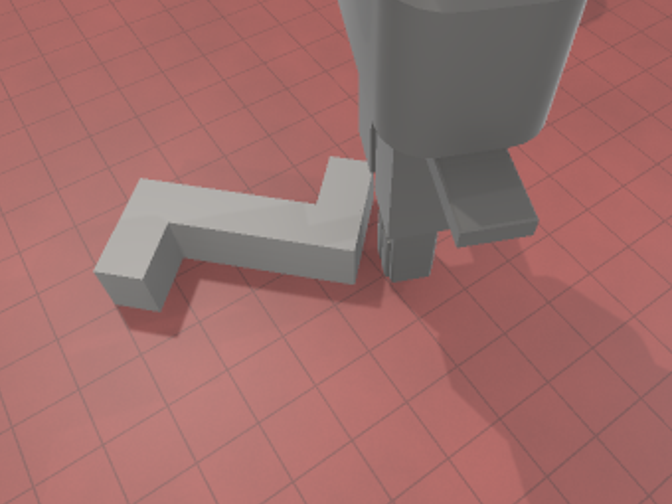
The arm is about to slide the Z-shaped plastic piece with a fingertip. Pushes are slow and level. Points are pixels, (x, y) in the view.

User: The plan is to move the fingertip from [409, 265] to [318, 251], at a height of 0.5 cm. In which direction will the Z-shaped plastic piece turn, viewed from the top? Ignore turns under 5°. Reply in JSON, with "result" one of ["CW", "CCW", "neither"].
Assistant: {"result": "neither"}

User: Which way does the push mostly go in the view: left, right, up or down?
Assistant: left
